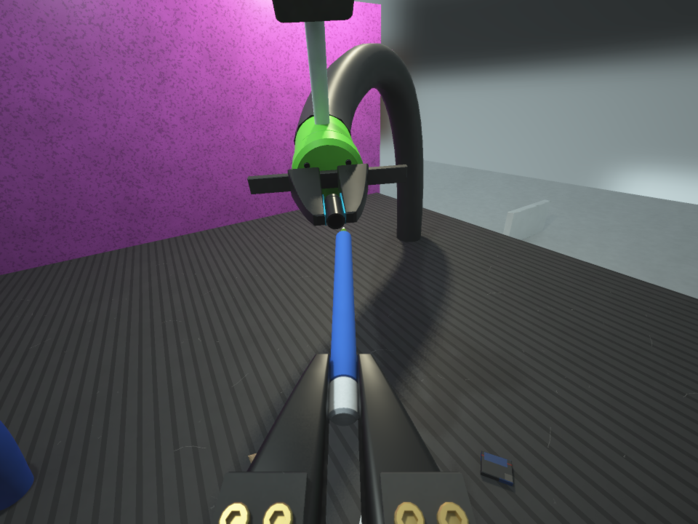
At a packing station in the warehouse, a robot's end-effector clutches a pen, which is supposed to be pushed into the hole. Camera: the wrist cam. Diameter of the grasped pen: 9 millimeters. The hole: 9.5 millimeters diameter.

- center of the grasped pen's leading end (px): x=343, y=228
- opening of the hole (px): x=335, y=221
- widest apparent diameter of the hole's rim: 14 px
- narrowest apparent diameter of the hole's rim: 12 px
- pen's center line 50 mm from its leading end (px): x=343, y=277
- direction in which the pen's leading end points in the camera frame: [0.00, -0.57, 0.82]
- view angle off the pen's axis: 28 degrees
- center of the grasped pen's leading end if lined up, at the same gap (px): x=337, y=233
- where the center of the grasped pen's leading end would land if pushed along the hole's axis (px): x=341, y=216
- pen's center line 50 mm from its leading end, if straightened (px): x=354, y=283
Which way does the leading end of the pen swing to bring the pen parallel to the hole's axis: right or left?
left
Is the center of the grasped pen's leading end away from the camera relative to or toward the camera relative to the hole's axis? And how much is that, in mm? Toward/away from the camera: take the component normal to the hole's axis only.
toward, 3 mm
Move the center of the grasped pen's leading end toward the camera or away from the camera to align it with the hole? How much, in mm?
away, 3 mm
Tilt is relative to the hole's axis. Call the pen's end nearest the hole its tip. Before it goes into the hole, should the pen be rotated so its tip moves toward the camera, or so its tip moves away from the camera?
It should be rotated so its tip moves toward the camera.
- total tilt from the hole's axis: 7 degrees
